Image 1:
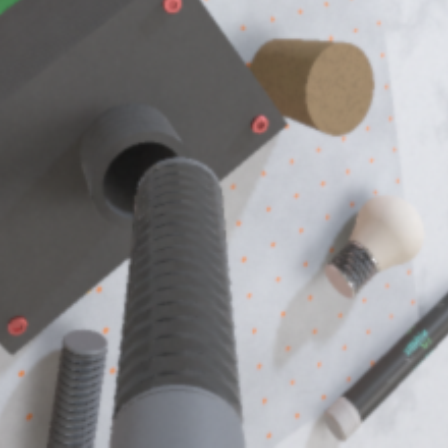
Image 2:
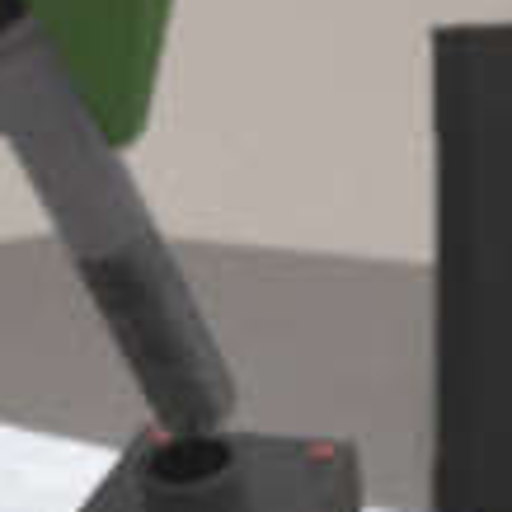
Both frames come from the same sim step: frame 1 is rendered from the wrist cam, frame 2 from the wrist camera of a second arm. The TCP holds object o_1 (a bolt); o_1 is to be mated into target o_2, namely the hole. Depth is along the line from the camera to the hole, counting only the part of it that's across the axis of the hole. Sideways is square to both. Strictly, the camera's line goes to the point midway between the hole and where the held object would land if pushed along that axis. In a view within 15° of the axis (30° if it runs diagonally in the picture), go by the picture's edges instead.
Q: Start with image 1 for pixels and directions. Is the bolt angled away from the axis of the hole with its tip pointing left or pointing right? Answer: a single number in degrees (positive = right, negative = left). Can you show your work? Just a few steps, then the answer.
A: Tip at (179, 193)
30 mm back along its center line: (178, 330)
If it were straight, that would be at (243, 306)
The difference has a component of 69.6 px left
At about 7.44 px/mm, that's 69.6 / 7.44 = 9.4 mm
Its tail end leans asin(9.4 / 30) = 18° that way, so its tip points right
=> 18
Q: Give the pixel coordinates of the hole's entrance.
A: (143, 180)
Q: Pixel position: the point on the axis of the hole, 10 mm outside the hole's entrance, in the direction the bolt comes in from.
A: (157, 208)
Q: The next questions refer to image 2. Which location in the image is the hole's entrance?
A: (189, 460)
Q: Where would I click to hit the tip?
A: (198, 407)
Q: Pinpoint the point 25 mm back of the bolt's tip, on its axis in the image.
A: (150, 312)
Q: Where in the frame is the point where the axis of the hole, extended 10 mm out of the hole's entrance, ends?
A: (181, 414)
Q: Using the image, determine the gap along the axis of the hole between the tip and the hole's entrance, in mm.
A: 8.9
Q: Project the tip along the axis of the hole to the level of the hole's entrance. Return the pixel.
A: (205, 447)
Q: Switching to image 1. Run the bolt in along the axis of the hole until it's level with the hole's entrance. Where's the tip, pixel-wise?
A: (166, 169)
